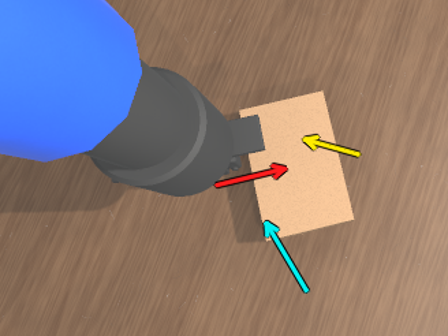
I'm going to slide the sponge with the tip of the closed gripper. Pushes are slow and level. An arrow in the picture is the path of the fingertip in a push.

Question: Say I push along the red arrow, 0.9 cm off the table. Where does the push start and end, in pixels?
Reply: From [216, 185] to [284, 168]

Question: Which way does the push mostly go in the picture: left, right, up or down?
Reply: right

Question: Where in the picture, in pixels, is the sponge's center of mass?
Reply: [297, 166]

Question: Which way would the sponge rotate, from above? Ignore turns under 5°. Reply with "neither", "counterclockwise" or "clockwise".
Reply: neither
